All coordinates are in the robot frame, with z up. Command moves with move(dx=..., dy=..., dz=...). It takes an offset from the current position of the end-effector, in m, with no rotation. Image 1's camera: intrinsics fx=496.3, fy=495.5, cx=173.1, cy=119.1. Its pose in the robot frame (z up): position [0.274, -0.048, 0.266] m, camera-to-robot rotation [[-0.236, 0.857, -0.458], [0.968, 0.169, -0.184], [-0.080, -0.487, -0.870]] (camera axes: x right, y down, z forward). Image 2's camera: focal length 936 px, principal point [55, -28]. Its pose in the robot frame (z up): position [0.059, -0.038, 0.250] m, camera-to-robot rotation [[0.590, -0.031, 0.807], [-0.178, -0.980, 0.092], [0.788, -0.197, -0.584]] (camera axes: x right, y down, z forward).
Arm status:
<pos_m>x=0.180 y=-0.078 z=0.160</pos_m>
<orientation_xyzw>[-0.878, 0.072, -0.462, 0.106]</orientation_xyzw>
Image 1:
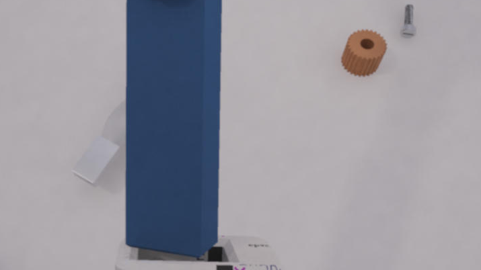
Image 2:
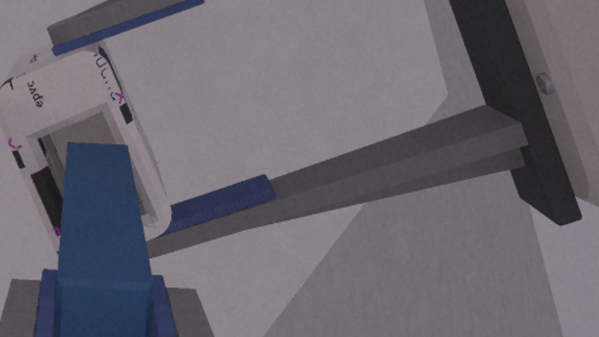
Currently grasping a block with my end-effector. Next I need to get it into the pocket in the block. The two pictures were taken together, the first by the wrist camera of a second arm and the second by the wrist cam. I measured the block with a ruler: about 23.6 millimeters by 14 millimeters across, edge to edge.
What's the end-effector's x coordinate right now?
0.180 m
